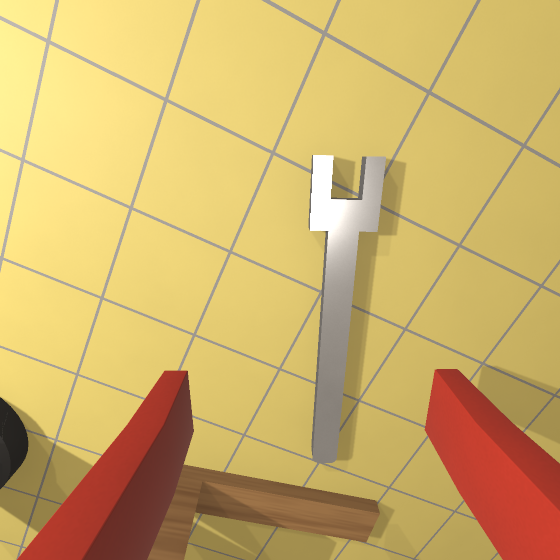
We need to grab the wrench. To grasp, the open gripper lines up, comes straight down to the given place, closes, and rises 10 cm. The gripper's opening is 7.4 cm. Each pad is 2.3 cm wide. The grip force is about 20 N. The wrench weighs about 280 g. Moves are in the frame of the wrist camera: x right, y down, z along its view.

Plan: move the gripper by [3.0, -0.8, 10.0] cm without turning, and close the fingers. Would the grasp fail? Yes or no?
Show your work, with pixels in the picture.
Open fingertips: [283, 329] and [406, 328]
Their height above the table: 0.6 cm
Way in: clear.
The fingers overlap it by 0.3 cm from their tips.
Width at the pads: 1.6 cm
Once gripped, the pads press on it head-on.
Weight: about 280 g
Center of mass: [335, 315], 0.8 cm horizontally from the middle of where it's gripped
The pads can hold that.
Answer: No

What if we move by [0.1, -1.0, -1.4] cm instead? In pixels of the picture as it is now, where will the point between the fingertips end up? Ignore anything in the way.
[319, 382]

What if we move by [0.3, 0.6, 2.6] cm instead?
[313, 392]
